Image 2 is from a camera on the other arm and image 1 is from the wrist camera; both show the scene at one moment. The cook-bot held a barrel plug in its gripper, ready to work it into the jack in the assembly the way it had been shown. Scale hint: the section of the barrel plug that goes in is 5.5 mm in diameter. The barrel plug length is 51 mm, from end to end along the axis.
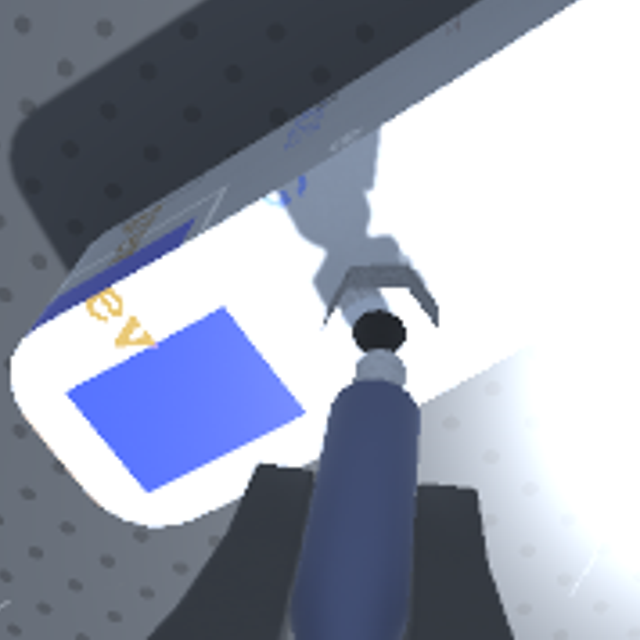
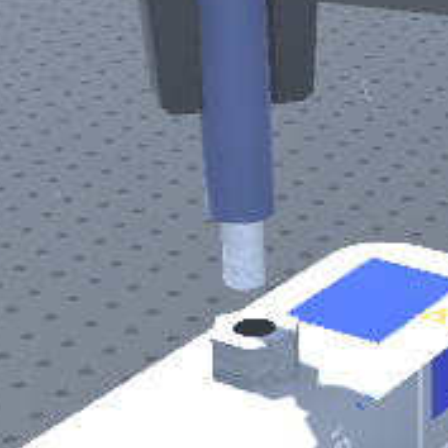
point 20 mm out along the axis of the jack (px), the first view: (367,422)
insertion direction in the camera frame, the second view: [0.01, 0.84, 0.54]
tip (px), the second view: (245,286)
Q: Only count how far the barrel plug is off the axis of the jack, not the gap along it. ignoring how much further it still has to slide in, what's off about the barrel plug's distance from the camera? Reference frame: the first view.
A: it's too far
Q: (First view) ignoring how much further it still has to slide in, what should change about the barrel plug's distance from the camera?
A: make it closer
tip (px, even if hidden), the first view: (381,367)
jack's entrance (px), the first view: (379,333)
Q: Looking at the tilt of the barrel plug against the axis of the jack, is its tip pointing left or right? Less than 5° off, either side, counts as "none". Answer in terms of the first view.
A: none
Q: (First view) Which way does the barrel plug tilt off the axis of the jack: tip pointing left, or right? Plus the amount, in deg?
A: 0°
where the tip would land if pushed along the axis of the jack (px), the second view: (247,324)
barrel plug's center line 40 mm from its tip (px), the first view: (351,590)
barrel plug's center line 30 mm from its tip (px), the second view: (232,69)
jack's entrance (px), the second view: (254,327)
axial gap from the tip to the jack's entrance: 5.7 mm
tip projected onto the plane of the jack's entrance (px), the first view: (384,344)
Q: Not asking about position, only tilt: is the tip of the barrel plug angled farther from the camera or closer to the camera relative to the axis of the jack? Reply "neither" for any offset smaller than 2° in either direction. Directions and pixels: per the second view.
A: neither
